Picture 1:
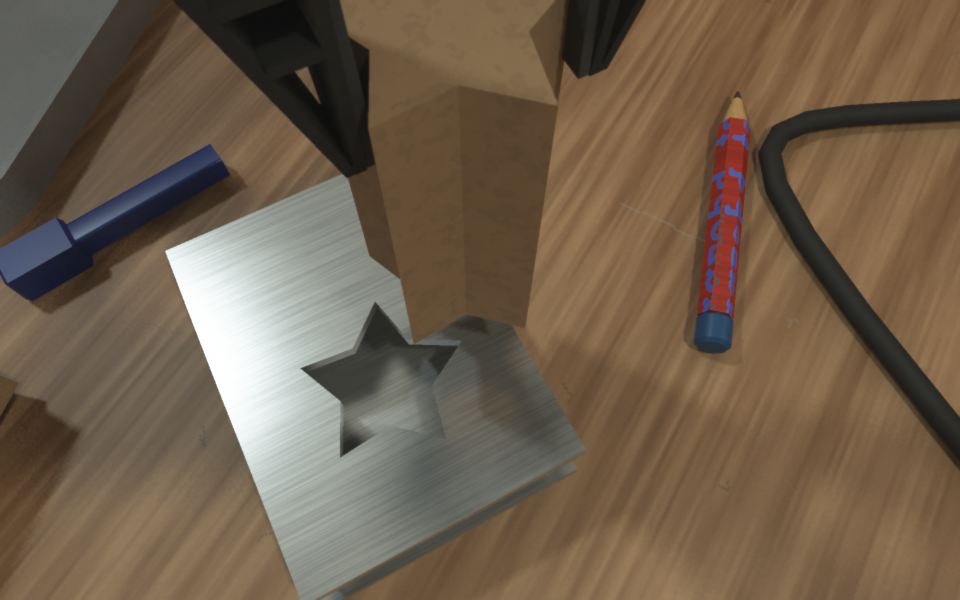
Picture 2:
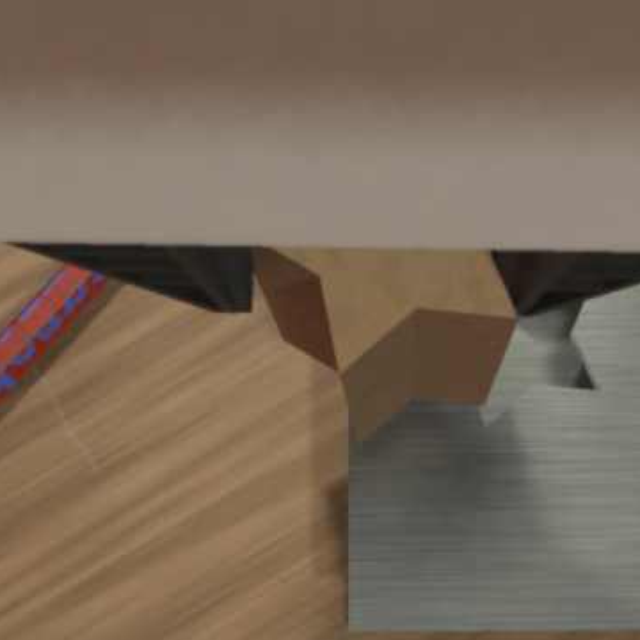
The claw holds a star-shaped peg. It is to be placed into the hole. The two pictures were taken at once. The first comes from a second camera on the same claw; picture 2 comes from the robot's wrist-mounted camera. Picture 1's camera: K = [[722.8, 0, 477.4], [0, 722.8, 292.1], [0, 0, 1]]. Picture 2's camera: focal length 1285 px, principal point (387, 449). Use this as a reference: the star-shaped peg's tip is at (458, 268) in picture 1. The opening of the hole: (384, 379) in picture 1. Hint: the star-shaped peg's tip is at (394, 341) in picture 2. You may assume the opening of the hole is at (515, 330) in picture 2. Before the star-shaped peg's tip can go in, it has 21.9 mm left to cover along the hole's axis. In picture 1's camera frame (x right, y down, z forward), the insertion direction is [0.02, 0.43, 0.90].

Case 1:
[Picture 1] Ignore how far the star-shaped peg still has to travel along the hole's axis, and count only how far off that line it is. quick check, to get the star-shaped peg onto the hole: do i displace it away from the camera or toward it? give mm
toward the camera, 12 mm

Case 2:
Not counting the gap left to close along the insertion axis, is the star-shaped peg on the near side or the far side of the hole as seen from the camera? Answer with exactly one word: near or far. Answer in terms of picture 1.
far

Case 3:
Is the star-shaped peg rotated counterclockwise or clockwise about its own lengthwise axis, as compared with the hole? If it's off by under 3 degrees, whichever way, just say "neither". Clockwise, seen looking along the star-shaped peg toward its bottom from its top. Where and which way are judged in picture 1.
neither

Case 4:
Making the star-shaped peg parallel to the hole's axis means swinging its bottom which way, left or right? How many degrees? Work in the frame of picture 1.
1.5 degrees right

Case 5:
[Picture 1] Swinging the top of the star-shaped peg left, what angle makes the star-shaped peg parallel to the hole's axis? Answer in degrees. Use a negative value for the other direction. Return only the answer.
1.5
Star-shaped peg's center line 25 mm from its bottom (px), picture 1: (455, 203)
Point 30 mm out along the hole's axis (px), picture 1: (362, 328)
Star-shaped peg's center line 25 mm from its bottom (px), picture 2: (393, 307)
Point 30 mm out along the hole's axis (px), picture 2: (535, 292)
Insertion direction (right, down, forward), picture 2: [-0.01, 0.12, 0.99]
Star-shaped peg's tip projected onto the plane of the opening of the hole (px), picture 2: (392, 365)
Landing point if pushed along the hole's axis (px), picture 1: (463, 311)

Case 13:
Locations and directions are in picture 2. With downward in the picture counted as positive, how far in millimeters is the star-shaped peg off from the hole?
+7 mm

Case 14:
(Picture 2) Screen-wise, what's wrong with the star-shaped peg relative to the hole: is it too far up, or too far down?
It's too far down on the screen.
